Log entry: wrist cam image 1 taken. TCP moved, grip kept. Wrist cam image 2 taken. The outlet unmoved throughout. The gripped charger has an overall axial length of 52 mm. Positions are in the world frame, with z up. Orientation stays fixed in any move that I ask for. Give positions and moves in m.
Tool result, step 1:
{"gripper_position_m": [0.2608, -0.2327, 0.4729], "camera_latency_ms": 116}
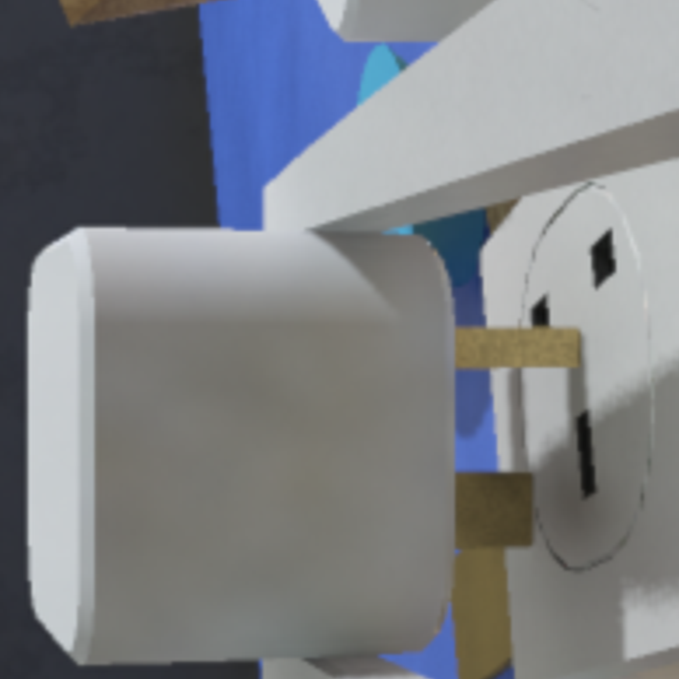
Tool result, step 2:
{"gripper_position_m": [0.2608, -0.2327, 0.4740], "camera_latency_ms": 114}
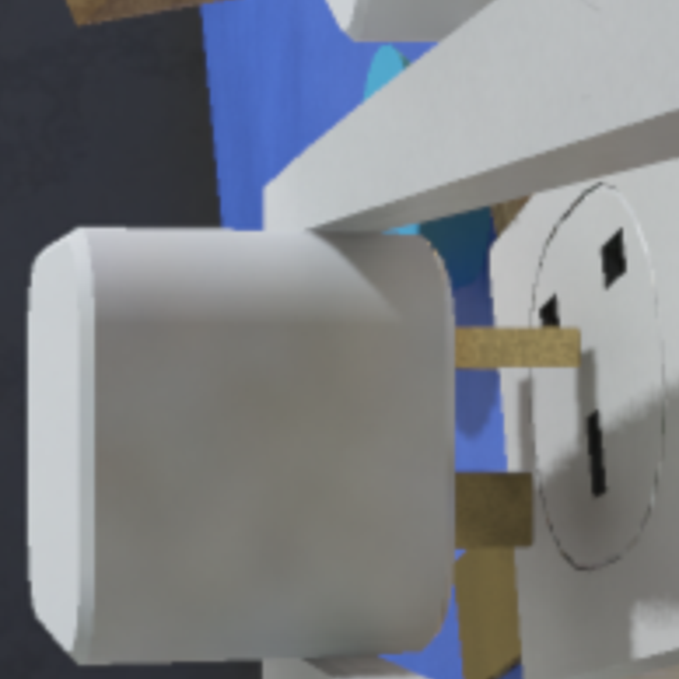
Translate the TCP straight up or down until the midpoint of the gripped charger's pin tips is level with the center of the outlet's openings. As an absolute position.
[0.2608, -0.2327, 0.4711]
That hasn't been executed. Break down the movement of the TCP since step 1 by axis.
[0.0000, 0.0000, 0.0011]
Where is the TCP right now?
[0.2608, -0.2327, 0.4740]
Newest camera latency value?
114 ms
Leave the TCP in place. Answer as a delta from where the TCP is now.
[0.0000, 0.0000, 0.0000]
